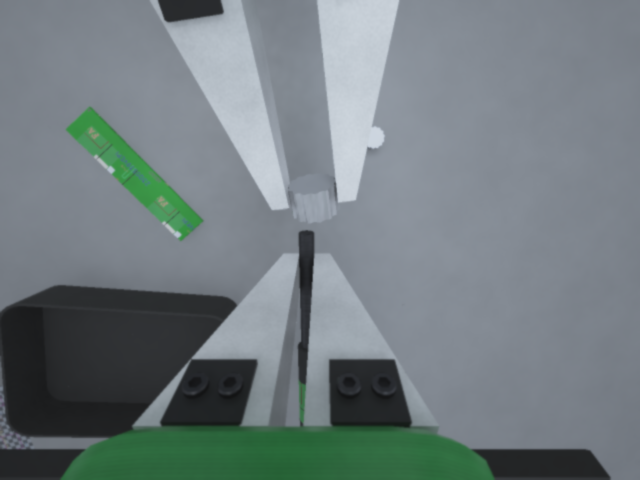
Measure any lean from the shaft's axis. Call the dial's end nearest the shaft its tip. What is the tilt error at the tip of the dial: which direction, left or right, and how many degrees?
Right, 7.8°
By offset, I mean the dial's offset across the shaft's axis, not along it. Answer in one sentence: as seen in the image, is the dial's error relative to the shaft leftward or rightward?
Its error is rightward.
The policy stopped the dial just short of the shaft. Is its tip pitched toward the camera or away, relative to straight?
Its tip is pitched away from the camera.
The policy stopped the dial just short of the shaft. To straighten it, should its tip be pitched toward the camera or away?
Its tip should be pitched toward the camera.
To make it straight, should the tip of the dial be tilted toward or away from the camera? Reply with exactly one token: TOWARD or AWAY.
TOWARD
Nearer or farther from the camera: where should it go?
nearer
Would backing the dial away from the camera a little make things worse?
Yes
